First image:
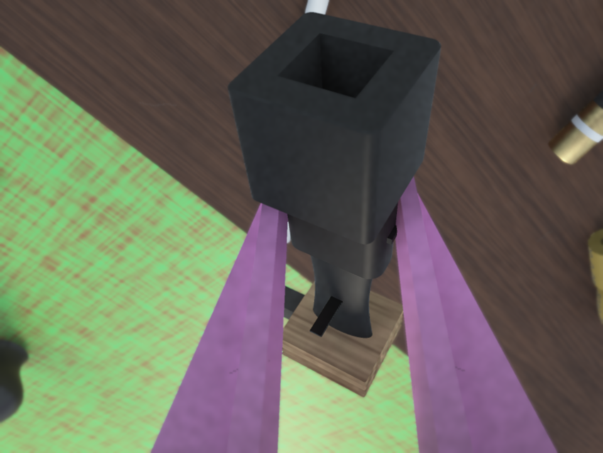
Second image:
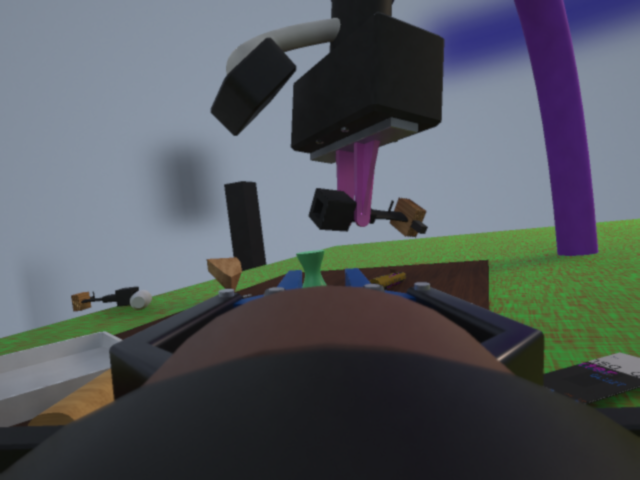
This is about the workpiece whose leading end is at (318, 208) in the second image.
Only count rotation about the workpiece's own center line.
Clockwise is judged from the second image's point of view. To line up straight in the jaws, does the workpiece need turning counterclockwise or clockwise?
Counterclockwise
